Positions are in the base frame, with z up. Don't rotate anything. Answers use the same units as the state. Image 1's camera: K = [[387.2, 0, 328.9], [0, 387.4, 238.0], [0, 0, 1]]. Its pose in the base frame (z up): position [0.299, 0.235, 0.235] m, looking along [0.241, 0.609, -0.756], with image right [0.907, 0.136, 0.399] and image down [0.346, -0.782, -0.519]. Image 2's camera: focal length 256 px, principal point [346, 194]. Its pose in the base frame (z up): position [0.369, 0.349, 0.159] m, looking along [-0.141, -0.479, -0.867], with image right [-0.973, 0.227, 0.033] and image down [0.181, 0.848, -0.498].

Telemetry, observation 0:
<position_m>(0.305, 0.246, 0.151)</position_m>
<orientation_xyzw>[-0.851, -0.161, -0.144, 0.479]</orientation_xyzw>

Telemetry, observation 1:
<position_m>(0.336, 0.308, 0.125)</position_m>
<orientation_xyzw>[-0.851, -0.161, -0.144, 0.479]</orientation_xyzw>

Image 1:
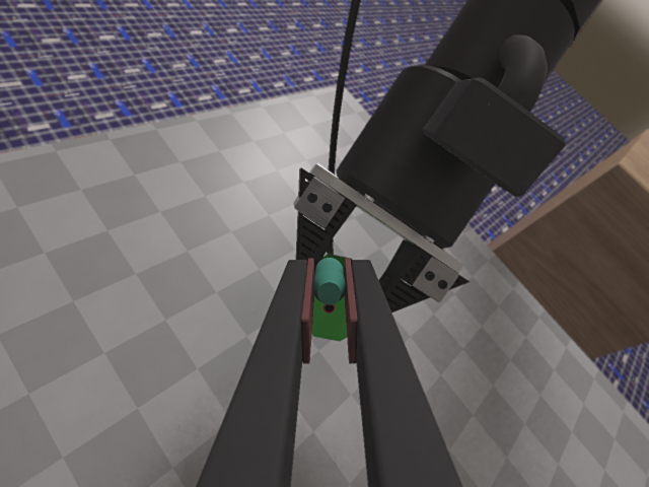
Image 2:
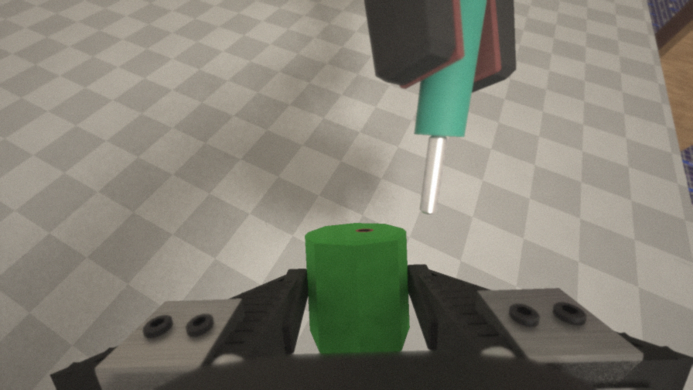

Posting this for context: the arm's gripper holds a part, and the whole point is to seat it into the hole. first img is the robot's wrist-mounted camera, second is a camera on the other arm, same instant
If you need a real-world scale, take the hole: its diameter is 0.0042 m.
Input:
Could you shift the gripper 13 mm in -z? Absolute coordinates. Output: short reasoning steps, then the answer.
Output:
Now at (0.336, 0.308, 0.125)
Move by (0.000, 0.000, -0.013)
x: 0.336 + 0.000 = 0.336
y: 0.308 + 0.000 = 0.308
z: 0.125 - 0.013 = 0.112
So: (0.336, 0.308, 0.112)
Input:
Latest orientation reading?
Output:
[-0.851, -0.161, -0.144, 0.479]
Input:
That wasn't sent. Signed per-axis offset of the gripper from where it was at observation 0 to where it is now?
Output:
(0.031, 0.062, -0.026)
